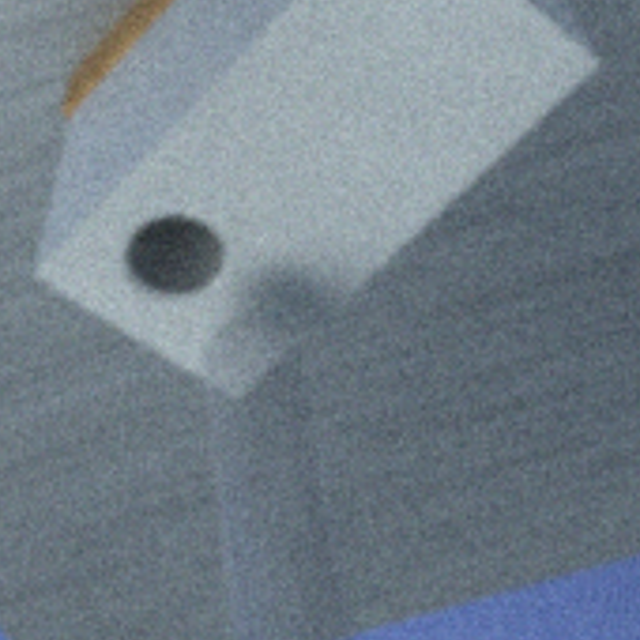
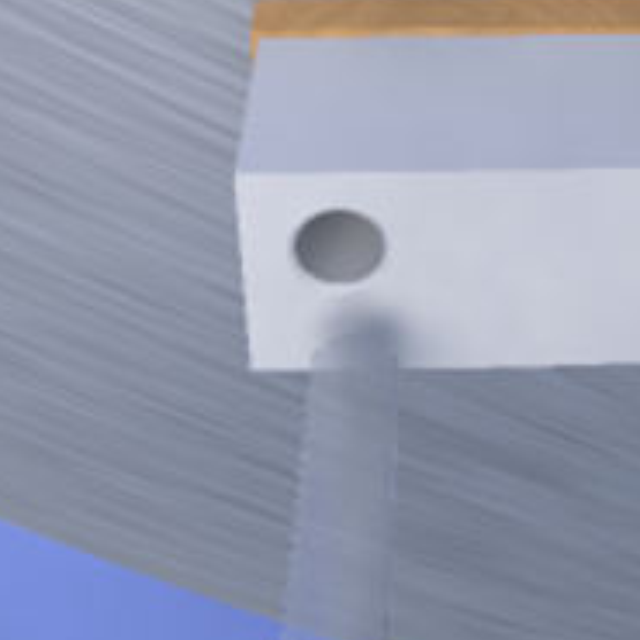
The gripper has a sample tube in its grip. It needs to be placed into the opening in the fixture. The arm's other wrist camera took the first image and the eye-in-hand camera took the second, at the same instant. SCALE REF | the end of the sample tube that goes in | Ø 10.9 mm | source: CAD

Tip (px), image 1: (250, 344)
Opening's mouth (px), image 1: (176, 260)
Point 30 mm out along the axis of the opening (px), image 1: (161, 443)
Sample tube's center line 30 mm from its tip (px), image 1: (285, 584)
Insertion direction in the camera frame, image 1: [-0.06, -0.47, 0.88]
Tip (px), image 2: (355, 360)
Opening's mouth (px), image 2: (339, 252)
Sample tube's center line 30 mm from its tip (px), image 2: (339, 572)
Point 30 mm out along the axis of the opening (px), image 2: (334, 414)
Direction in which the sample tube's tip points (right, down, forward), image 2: [0.07, -0.65, 0.76]
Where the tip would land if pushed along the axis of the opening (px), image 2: (356, 313)
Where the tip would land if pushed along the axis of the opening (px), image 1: (250, 292)
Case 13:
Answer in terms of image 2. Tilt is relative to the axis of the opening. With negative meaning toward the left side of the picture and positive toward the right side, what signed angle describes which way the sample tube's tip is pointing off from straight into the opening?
+3°
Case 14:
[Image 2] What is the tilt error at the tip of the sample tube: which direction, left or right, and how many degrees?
Right, 3°
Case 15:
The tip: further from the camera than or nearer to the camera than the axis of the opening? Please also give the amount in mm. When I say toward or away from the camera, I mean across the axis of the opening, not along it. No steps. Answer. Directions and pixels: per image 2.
Further, 9.8 mm
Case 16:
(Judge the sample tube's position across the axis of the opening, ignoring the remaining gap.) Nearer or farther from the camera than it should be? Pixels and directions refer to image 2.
farther
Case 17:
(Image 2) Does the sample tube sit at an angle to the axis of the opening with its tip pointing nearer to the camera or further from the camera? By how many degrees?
Nearer, 11°
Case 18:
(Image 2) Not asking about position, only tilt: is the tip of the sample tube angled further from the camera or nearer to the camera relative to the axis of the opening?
Nearer
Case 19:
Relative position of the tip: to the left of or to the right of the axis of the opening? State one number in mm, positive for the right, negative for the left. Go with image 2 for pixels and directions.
2.2
